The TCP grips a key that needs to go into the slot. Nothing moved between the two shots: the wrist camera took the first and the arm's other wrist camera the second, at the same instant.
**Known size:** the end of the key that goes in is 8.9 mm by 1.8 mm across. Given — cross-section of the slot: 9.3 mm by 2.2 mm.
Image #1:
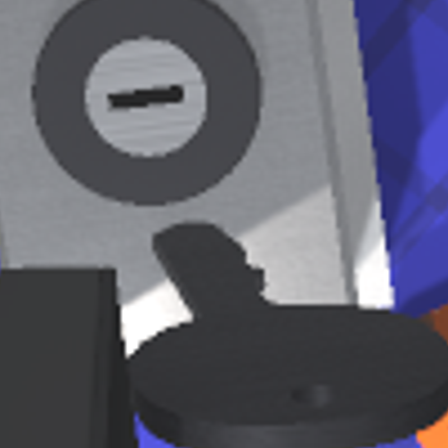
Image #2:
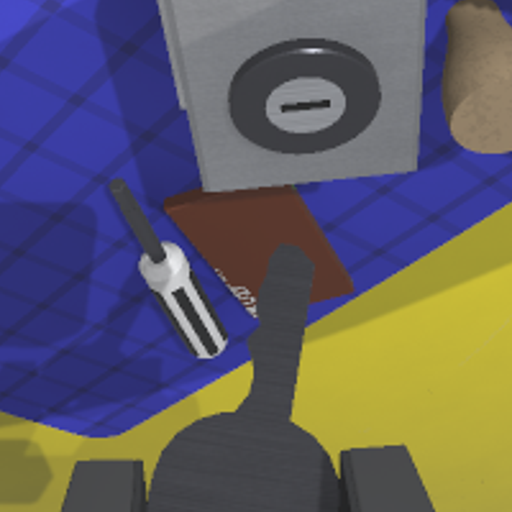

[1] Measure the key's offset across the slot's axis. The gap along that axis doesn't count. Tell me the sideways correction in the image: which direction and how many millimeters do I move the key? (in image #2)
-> Right, 5.6 mm
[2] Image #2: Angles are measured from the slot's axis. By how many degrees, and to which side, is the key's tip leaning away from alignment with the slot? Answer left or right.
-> 13 degrees, right
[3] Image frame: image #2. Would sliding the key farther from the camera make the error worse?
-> No
